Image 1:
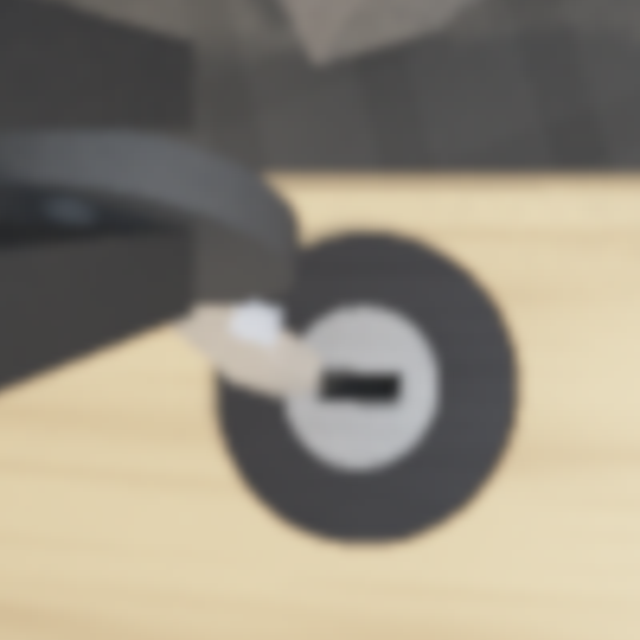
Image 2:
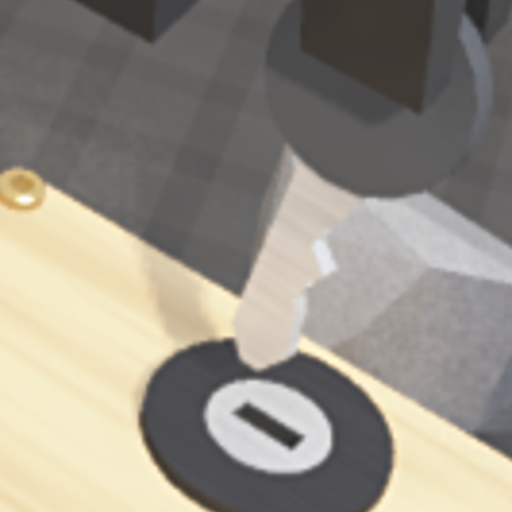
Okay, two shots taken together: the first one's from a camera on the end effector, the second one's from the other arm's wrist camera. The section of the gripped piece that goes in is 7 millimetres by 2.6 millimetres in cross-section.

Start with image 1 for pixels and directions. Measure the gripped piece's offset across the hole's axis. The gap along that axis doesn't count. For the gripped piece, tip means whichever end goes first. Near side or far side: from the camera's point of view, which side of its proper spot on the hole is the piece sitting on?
Far side
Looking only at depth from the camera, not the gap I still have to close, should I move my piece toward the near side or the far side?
Toward the near side.
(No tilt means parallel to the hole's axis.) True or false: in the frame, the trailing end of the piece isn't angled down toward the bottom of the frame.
True
